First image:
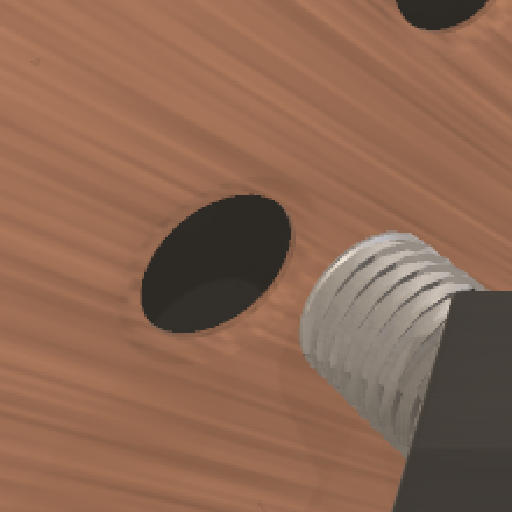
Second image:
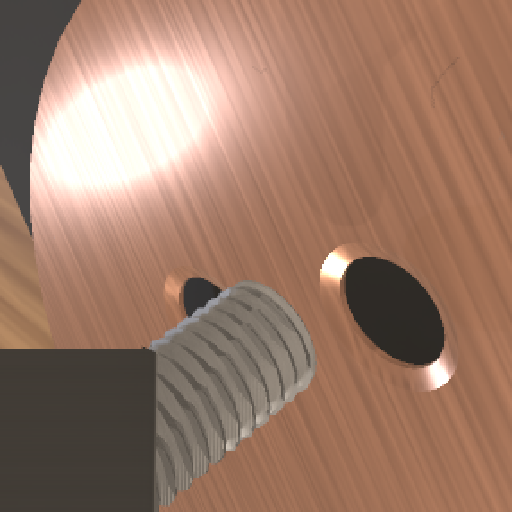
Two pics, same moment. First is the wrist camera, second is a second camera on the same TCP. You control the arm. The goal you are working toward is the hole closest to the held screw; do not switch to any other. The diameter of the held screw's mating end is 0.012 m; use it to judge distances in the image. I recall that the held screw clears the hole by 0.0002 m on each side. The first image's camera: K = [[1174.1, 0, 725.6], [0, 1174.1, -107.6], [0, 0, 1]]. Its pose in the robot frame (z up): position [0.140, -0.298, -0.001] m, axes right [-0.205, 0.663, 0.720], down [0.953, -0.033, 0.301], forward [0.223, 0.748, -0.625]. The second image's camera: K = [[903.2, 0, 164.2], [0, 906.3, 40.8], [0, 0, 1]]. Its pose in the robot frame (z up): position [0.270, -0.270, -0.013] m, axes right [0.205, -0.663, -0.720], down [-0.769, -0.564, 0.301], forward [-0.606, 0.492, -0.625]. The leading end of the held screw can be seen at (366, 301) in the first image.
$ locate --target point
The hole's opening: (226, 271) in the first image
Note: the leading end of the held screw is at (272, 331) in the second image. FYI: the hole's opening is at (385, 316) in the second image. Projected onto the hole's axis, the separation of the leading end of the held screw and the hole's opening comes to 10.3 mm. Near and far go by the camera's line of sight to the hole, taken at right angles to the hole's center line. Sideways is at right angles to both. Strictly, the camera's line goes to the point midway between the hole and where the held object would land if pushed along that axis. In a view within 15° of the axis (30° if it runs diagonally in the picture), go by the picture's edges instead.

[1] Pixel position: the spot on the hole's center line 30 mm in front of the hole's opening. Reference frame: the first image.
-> (442, 511)
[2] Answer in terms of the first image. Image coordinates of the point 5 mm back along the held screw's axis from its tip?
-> (403, 332)
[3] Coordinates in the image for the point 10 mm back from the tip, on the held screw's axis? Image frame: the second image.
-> (200, 388)
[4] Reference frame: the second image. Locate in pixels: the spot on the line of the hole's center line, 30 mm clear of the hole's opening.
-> (174, 499)
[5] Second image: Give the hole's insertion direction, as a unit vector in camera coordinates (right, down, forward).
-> [0.72, -0.30, 0.63]
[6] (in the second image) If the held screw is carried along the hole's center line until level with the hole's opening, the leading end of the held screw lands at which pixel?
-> (335, 283)
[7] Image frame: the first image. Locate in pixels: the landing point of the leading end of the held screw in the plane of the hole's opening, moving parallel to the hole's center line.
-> (300, 236)
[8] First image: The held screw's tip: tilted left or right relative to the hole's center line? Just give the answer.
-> Left
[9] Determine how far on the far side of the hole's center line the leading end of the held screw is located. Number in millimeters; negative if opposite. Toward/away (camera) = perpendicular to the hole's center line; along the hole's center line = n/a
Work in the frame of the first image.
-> 3
